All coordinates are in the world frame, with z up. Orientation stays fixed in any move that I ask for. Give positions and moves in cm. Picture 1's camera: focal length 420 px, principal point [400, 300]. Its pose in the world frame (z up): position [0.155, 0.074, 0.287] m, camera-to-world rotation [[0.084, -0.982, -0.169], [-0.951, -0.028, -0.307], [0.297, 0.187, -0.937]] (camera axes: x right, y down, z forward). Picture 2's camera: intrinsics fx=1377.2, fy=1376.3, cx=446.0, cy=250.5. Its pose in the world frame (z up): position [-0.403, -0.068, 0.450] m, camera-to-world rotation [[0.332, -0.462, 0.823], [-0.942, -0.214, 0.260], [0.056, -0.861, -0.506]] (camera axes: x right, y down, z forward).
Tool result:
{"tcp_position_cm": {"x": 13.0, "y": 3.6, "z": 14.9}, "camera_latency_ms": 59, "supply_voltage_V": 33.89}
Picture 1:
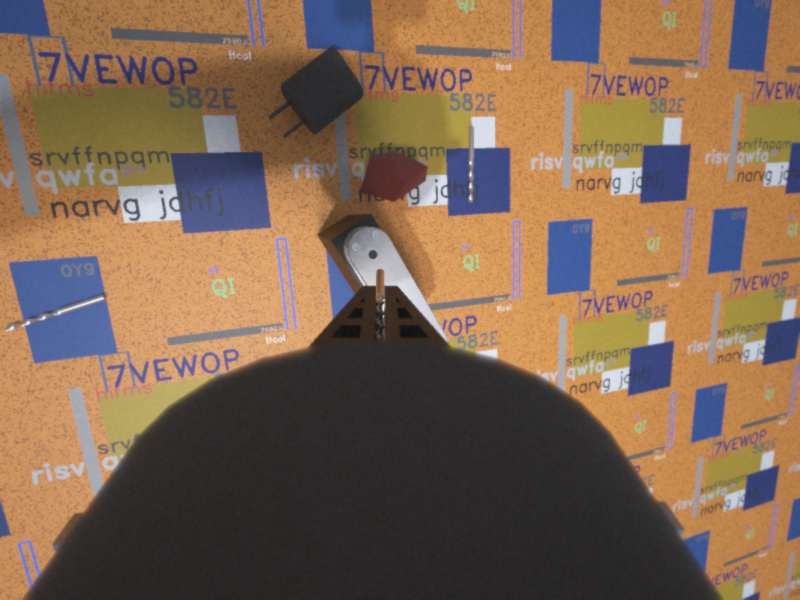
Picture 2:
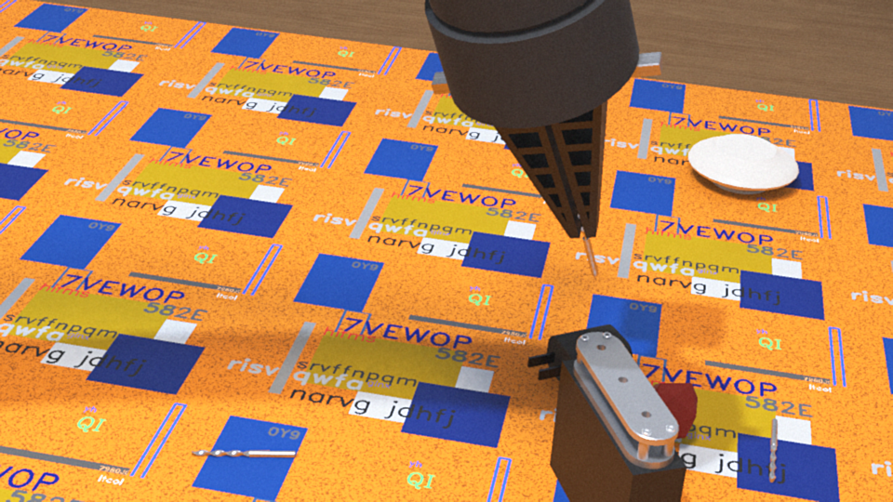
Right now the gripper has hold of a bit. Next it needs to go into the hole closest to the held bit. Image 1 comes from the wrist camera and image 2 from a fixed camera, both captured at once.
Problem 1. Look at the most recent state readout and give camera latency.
59 ms
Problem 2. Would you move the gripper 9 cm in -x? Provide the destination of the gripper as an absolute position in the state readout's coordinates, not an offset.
{"x": 4.0, "y": 3.6, "z": 14.9}
